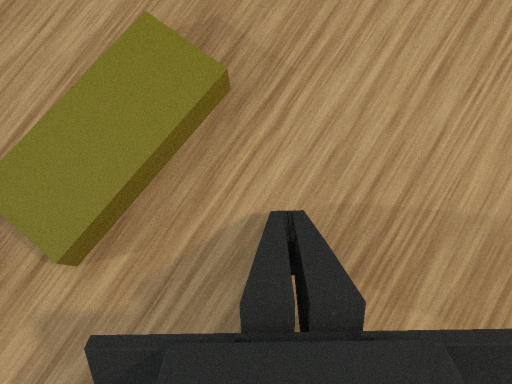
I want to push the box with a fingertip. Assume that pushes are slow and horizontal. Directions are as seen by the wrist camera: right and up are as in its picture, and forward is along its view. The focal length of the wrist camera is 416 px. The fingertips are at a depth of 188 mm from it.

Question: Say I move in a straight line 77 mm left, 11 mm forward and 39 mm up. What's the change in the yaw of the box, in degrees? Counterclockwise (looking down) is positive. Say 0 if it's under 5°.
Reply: 0
